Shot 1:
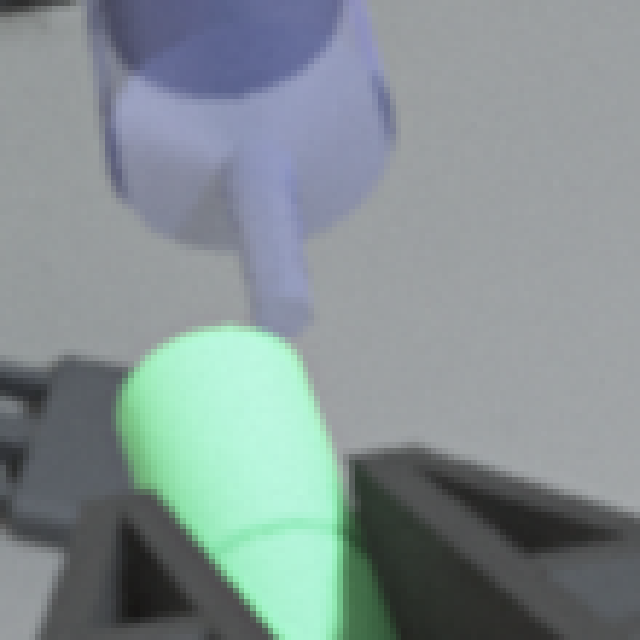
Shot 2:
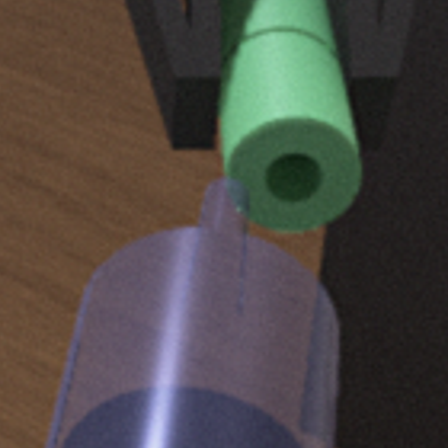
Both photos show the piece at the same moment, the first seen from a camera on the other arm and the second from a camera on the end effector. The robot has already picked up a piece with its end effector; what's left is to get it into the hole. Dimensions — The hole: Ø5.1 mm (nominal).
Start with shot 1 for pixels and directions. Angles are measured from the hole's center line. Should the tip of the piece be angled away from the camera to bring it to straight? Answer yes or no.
yes
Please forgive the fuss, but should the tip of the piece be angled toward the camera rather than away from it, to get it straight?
No
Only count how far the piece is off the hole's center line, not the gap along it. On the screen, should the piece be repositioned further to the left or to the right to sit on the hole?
It should be repositioned further to the left.
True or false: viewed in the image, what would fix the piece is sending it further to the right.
False
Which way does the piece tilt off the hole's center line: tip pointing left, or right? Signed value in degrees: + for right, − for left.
-6
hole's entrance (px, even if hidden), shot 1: (209, 395)
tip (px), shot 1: (283, 318)
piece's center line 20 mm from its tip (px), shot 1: (247, 128)
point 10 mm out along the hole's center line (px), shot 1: (173, 289)
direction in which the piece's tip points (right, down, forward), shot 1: [0.00, 0.66, -0.75]
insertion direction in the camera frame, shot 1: [0.13, 0.68, -0.72]
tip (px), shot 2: (227, 196)
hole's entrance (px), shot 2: (293, 177)
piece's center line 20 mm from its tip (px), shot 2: (206, 345)
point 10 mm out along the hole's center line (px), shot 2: (303, 240)
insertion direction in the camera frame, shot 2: [0.00, -0.52, 0.86]
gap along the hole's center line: 0.47 cm
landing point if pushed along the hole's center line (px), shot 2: (225, 167)
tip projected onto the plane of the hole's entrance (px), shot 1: (301, 368)
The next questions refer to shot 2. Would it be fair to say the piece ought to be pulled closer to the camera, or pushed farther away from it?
pushed
